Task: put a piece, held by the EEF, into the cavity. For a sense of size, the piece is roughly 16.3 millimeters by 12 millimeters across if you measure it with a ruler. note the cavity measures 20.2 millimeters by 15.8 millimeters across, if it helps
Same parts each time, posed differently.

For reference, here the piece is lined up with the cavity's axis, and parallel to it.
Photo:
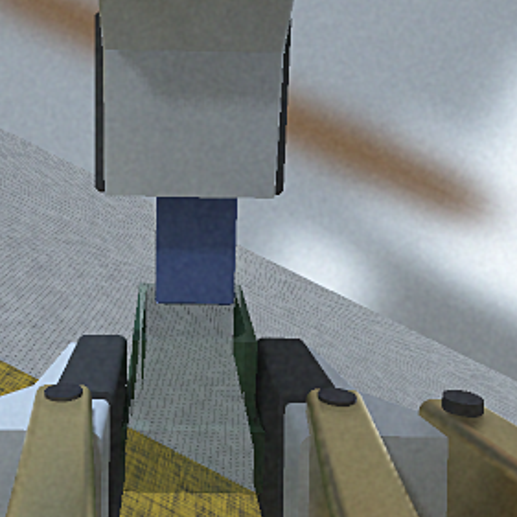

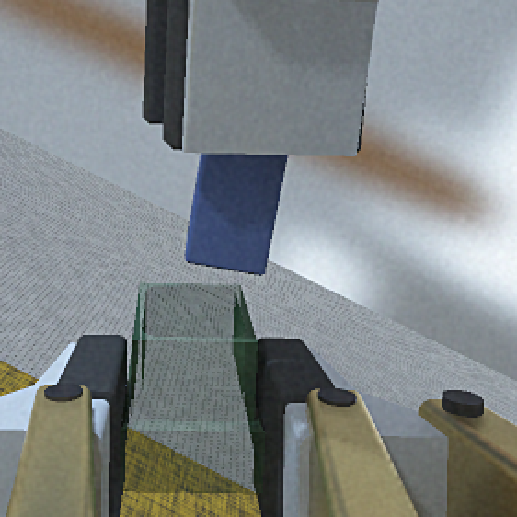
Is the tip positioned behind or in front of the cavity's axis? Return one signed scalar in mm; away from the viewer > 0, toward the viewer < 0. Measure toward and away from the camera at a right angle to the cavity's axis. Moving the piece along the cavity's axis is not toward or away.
-1.9
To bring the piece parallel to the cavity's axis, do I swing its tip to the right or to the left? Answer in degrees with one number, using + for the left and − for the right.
-8
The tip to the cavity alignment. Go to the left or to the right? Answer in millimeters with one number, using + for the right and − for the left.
-4.7
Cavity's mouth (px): (192, 309)

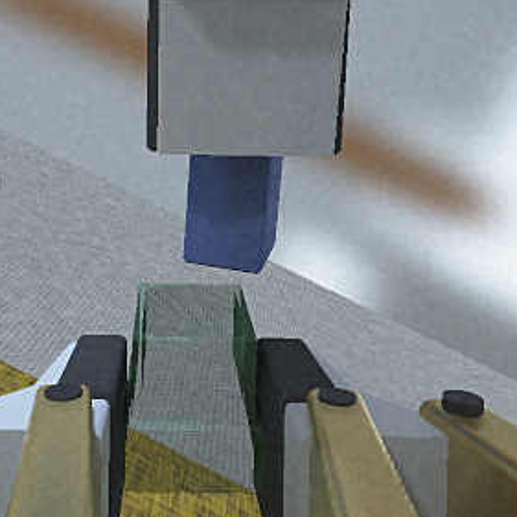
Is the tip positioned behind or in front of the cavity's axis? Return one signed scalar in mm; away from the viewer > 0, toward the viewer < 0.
-0.3
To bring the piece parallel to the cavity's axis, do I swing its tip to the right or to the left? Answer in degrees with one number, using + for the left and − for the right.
-3
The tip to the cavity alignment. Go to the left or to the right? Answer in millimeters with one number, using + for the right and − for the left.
-6.1
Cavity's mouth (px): (192, 309)

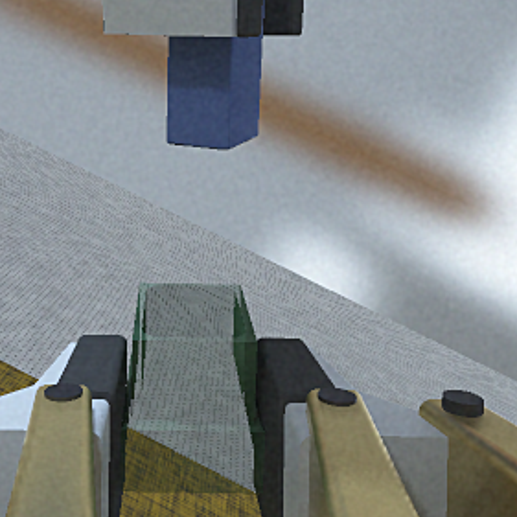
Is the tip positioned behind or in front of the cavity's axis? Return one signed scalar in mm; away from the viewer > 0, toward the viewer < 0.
16.9
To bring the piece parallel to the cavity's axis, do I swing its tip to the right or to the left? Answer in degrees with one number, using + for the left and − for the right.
0
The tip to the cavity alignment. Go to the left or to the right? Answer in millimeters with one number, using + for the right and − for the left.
-3.0
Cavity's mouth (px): (192, 309)

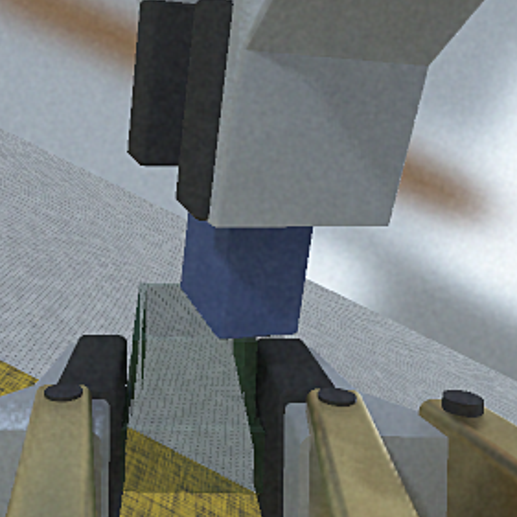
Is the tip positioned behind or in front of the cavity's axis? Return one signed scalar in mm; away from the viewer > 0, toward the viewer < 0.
-11.2
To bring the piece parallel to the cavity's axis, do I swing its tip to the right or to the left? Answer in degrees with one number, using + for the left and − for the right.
-5
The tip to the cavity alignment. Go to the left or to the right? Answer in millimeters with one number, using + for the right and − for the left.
-6.6
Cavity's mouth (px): (192, 309)

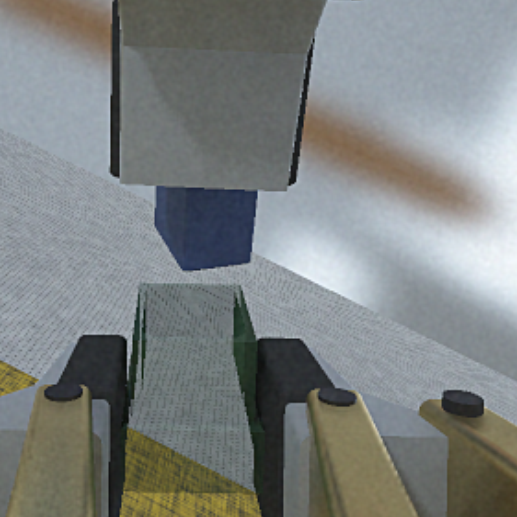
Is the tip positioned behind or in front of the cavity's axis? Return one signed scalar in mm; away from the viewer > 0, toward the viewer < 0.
5.8
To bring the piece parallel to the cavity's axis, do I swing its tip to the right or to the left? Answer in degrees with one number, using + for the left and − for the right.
-2
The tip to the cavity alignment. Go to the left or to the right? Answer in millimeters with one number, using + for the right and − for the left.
-1.0
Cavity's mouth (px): (192, 309)

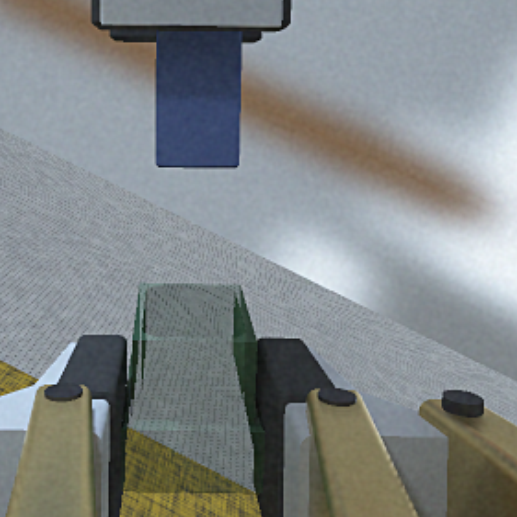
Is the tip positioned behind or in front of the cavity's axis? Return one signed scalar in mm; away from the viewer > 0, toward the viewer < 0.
-2.3
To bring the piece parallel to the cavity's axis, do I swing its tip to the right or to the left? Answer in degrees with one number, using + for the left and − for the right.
1
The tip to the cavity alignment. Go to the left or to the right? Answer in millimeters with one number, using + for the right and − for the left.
0.1
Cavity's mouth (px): (192, 309)

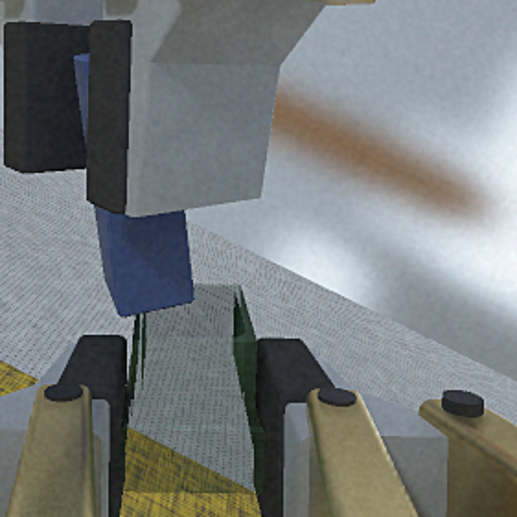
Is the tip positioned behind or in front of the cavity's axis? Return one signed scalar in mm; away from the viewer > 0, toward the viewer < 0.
-0.3
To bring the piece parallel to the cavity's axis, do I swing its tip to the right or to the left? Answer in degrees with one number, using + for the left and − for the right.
7
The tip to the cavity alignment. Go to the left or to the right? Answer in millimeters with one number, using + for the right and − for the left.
7.4
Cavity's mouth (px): (192, 309)
